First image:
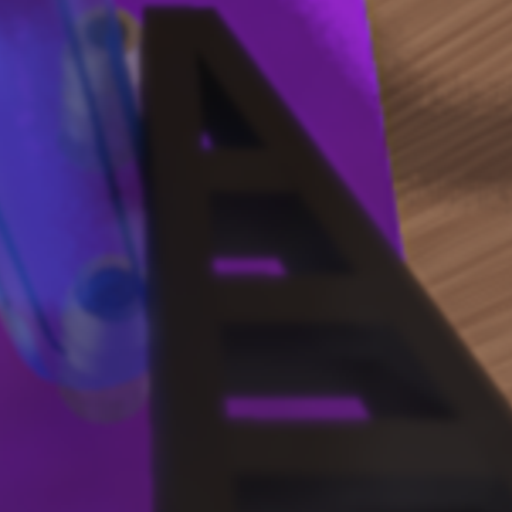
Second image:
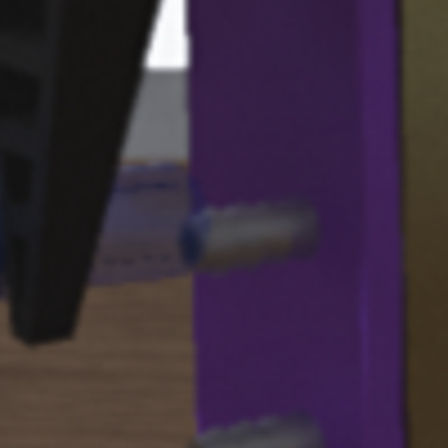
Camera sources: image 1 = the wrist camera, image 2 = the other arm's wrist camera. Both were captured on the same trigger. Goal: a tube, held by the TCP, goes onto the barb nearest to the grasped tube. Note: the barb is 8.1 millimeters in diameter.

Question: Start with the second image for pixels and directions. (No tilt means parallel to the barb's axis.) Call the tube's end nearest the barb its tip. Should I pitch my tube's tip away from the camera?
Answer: No.
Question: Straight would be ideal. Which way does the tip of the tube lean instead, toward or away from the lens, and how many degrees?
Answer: Away from the lens, 12.2°
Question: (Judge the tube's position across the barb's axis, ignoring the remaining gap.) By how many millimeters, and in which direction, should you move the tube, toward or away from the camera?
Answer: 3 mm away from the camera
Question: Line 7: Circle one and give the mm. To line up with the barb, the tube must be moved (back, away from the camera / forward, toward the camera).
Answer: Back, away from the camera, 3 mm
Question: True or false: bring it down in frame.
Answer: True
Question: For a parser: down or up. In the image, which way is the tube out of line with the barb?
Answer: up
